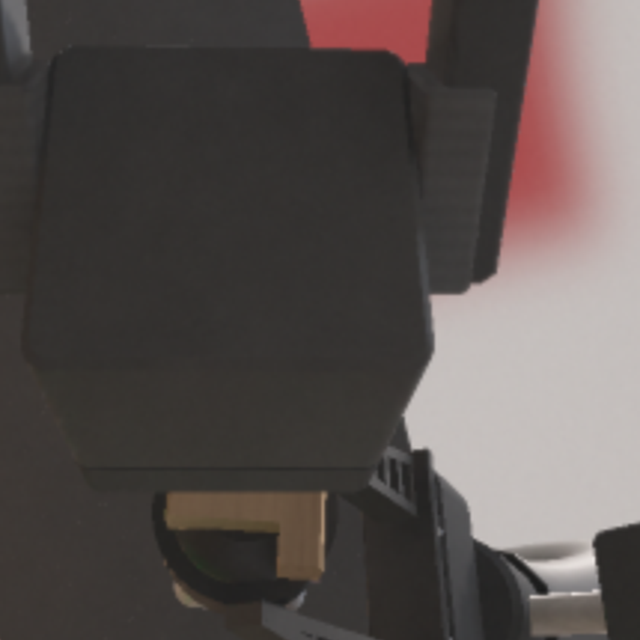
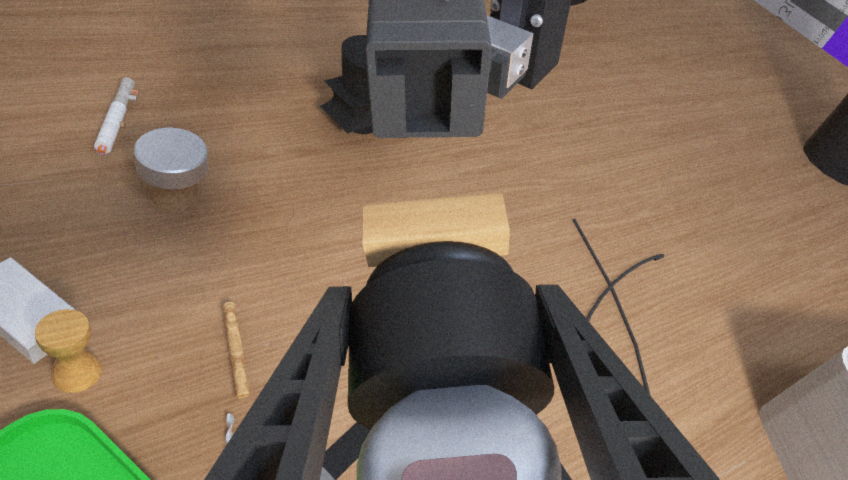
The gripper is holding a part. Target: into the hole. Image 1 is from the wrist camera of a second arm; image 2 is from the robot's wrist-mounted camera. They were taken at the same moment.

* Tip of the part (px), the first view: (247,485)
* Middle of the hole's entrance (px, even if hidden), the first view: (228,360)
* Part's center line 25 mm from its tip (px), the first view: (245,513)
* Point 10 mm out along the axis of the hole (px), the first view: (228,389)
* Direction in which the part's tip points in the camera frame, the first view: [0.02, -0.37, -0.93]
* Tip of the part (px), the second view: (436,238)
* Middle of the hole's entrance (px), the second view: (428,93)
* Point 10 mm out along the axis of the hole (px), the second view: (429,114)
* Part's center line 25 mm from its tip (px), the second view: (444,328)
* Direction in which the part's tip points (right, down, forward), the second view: [-0.07, -0.78, 0.62]
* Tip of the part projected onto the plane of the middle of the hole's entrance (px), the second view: (429,84)
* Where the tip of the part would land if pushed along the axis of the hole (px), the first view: (255,358)
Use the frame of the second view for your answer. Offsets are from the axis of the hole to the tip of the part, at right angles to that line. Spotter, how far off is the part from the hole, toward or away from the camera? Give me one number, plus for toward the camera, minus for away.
+4 mm
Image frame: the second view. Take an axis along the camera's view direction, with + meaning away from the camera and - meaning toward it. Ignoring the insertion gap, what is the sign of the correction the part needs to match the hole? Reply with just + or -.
+
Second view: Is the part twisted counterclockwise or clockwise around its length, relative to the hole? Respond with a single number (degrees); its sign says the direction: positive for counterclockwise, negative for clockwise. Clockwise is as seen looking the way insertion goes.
4
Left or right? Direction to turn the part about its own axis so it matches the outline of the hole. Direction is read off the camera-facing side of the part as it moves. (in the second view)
Right
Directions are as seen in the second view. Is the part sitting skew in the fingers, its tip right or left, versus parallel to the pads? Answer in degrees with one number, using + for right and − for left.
-3
